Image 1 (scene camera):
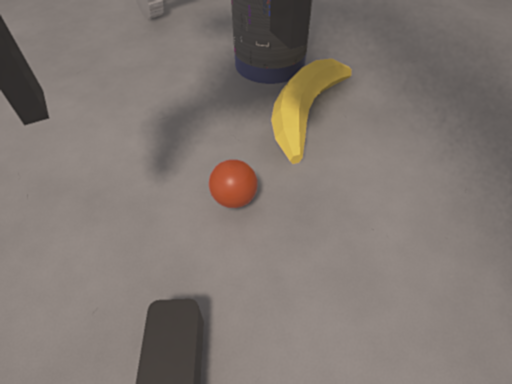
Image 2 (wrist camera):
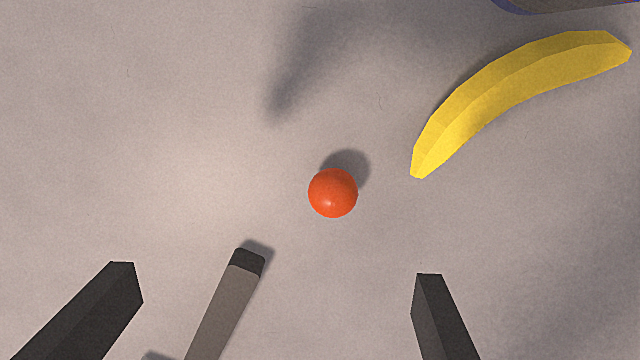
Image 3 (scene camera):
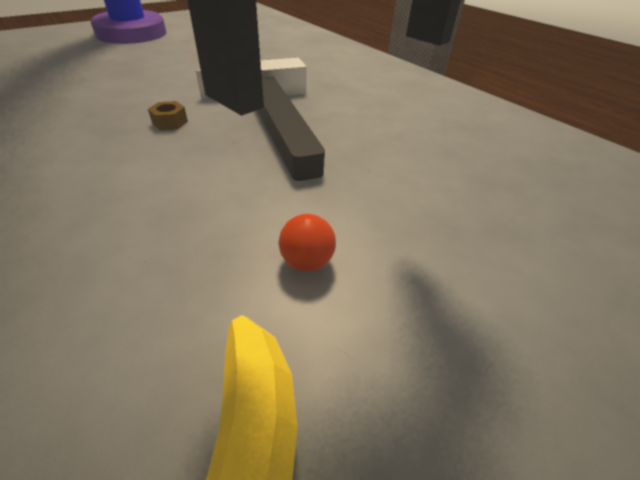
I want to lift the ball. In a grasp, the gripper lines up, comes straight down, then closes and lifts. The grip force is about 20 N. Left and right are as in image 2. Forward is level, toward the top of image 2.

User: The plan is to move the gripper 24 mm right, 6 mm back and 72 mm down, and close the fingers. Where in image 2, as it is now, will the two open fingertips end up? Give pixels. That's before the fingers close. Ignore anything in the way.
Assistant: [250, 206] and [426, 212]

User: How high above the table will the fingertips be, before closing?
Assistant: 27 mm

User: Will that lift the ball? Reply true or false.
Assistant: false
